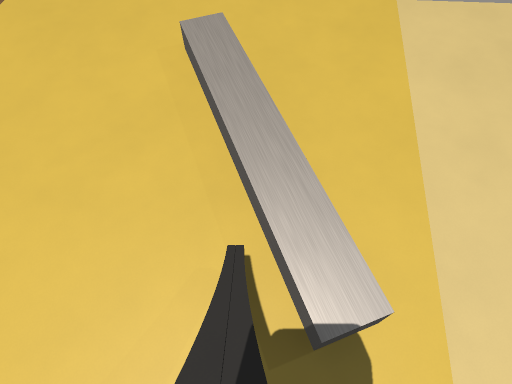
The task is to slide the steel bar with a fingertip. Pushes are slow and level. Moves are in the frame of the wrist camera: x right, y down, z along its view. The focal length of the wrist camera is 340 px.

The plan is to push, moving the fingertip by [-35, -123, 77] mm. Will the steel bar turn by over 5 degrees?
No

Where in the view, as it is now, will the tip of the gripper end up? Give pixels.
[196, 70]

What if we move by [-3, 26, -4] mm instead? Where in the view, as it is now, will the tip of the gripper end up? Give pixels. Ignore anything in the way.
[230, 305]

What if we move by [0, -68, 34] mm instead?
[239, 132]
